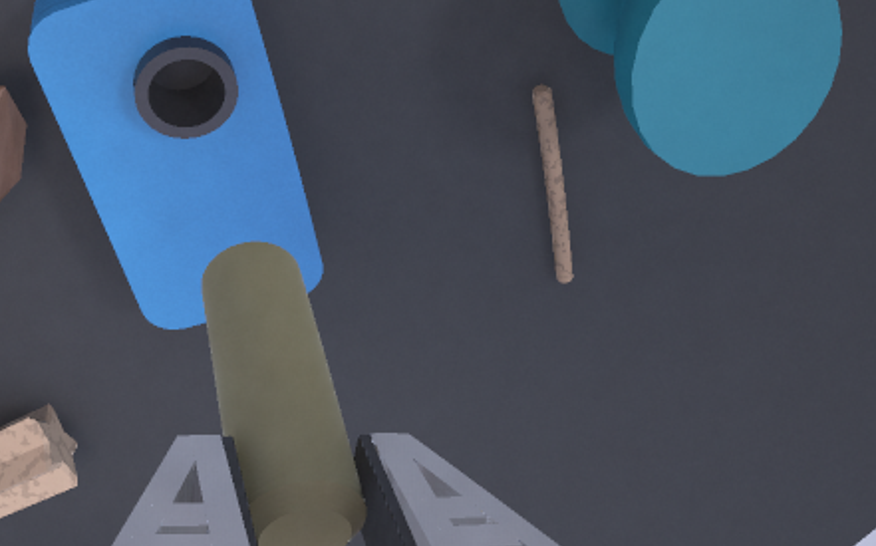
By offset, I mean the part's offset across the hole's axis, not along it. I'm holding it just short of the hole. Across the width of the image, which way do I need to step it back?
To the left.

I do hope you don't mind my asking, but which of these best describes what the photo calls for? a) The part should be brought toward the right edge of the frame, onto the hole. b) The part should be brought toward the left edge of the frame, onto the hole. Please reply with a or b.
b

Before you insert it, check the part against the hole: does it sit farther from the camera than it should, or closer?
Closer
